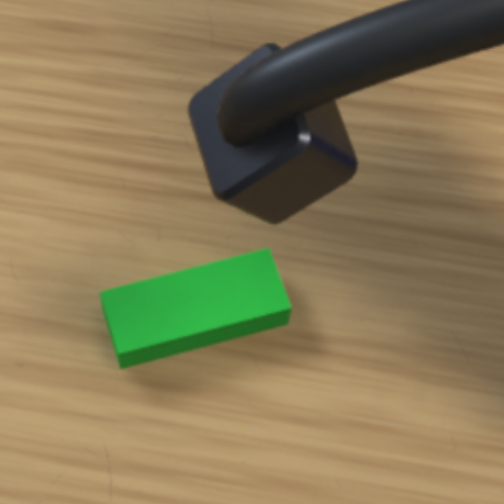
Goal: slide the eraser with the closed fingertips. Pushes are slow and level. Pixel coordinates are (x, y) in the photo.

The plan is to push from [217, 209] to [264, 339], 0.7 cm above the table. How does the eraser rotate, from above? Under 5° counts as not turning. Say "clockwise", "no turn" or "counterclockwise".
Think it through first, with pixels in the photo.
In the photo, it goes mostly down.
The center of mass is at [195, 308].
The push's line passes right of the center of mass.
Pushing down, right of the center of mass, turns it clockwise.
Answer: clockwise
